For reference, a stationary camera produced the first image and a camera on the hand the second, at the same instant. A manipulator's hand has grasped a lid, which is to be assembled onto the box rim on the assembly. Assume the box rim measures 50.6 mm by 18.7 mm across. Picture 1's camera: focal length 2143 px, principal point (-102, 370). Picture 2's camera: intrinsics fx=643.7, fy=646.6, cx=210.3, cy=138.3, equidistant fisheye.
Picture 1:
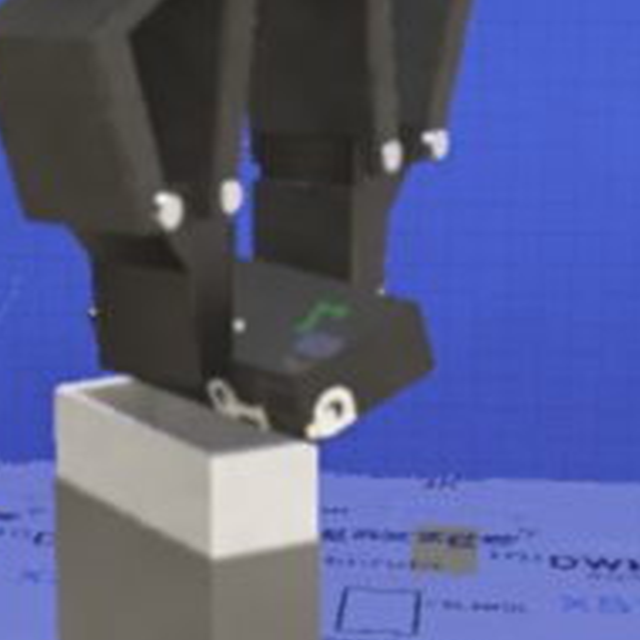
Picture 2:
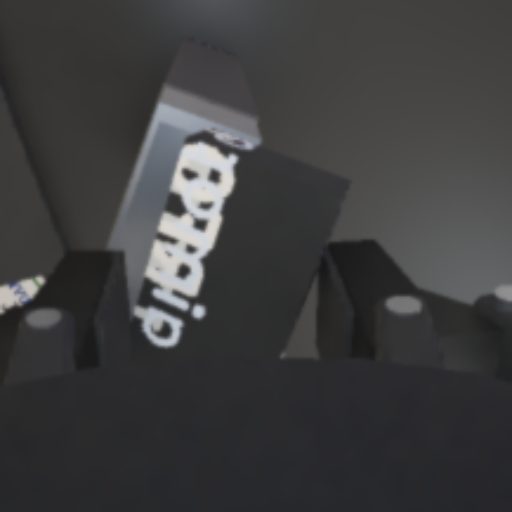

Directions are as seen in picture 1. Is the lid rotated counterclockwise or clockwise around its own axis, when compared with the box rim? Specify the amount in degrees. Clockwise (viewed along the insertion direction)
4° counterclockwise

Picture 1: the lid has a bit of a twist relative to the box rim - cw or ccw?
ccw

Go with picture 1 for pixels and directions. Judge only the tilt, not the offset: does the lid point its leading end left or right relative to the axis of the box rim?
right

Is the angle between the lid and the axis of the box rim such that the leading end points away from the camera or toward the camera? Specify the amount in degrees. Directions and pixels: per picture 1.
12° away

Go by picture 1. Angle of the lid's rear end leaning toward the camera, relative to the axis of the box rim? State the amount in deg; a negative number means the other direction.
12

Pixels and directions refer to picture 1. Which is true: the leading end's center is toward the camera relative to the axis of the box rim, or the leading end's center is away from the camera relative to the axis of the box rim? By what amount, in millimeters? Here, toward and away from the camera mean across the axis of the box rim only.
4.8 mm away

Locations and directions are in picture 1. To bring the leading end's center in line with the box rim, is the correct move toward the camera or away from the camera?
toward

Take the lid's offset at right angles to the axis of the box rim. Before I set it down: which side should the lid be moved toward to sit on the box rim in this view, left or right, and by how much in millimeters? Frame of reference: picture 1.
Left, 13.5 millimeters

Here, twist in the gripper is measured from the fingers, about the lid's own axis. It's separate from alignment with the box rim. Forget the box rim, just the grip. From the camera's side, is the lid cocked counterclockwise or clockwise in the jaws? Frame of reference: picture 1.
clockwise

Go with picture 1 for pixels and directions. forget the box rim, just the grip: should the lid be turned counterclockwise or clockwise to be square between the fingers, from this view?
counterclockwise
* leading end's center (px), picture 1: (262, 371)
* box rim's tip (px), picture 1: (178, 412)
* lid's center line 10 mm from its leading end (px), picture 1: (246, 317)
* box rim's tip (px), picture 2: (162, 249)
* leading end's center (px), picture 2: (229, 301)
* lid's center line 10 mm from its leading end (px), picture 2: (211, 323)
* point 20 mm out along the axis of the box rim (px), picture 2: (153, 301)
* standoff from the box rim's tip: 5.7 mm
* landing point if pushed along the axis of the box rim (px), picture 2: (228, 287)
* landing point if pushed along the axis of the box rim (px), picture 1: (262, 404)
